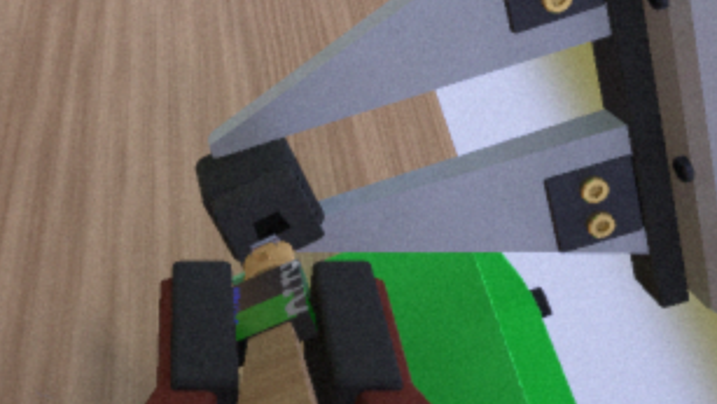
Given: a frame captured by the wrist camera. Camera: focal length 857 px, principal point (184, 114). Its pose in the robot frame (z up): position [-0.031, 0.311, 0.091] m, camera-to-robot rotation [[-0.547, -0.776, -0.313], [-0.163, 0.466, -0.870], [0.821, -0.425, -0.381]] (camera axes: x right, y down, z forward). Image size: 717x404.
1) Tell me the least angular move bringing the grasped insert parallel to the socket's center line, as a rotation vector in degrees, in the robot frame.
[0, -5, 16]
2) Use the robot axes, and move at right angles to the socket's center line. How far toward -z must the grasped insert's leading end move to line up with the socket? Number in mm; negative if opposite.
-1.3
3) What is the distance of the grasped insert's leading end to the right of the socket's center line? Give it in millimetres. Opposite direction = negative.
-1.8
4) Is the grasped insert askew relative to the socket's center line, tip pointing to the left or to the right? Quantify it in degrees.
4 deg right
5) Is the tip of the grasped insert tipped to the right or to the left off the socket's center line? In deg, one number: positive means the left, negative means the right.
-4
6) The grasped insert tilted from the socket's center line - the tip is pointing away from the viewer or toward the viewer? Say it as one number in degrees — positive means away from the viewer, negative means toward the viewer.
16
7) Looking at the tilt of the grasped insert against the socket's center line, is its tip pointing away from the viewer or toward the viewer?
away
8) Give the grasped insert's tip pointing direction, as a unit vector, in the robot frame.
[-0.29, -0.92, -0.28]
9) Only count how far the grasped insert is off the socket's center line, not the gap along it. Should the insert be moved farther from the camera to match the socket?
Yes
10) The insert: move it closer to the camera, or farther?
Farther
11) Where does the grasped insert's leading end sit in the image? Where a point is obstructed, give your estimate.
(267, 249)
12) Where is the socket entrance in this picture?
(270, 226)
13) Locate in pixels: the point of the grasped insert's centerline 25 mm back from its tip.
(270, 293)
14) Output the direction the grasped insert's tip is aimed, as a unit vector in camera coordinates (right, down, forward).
[0.08, -0.09, 0.99]
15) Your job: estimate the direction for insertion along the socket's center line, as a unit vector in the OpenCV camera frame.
[-0.07, -0.33, 0.94]
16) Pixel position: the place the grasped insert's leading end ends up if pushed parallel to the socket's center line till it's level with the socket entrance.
(258, 222)
